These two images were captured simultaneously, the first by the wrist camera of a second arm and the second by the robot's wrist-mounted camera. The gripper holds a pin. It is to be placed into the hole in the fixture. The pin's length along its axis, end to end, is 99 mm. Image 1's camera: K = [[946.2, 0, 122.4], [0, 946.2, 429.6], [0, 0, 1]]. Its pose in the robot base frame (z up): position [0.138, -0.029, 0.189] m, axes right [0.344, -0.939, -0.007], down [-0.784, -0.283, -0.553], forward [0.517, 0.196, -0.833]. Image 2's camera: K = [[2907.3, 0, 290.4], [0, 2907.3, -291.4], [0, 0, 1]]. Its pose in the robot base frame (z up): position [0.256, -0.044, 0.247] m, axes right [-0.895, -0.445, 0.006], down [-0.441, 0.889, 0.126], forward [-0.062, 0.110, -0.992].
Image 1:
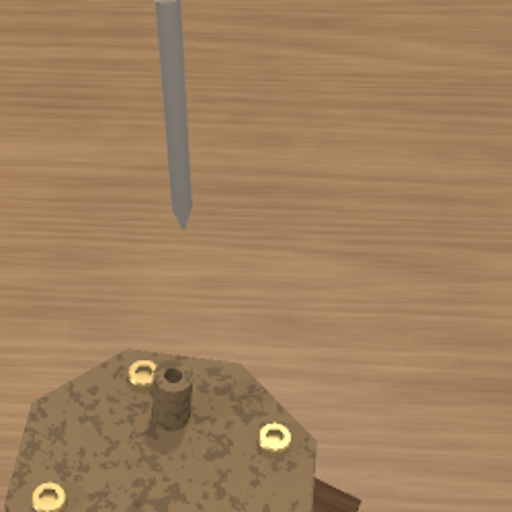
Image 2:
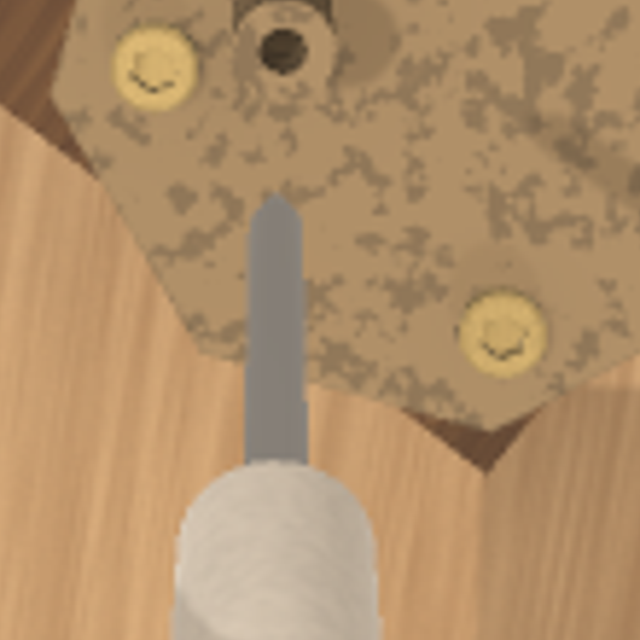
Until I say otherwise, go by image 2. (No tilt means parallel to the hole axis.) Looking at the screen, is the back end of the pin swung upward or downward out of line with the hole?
downward

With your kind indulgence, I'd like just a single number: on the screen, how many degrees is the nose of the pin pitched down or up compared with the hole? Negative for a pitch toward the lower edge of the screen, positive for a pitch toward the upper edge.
+5°
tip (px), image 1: x=183, y=229
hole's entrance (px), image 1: x=173, y=375
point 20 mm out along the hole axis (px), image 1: x=178, y=299
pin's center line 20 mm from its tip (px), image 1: x=175, y=116
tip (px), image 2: x=275, y=196
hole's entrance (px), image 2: x=283, y=51
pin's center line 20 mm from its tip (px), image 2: x=275, y=354
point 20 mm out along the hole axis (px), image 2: x=284, y=131
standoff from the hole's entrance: 3.4 cm
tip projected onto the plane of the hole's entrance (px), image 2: x=275, y=47
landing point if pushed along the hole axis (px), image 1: x=174, y=372

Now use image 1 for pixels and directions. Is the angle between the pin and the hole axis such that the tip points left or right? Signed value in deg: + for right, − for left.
5
